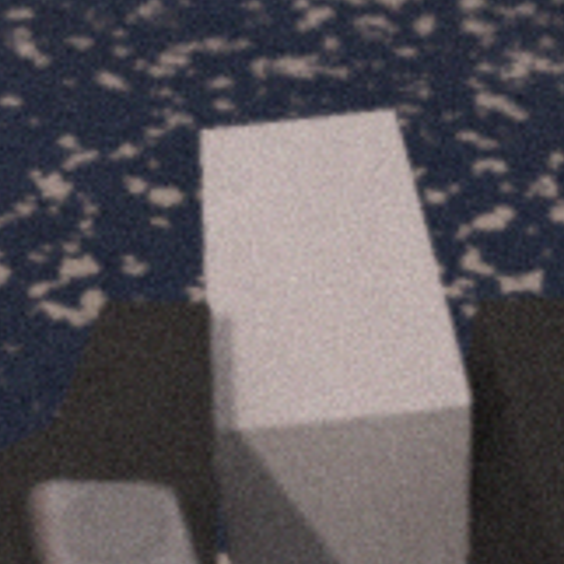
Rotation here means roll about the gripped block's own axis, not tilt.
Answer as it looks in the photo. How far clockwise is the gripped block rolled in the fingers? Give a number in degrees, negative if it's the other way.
-7
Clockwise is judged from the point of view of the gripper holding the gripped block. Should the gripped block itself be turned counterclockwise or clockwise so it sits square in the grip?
Clockwise
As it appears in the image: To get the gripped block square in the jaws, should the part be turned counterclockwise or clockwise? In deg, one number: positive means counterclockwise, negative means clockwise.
-7
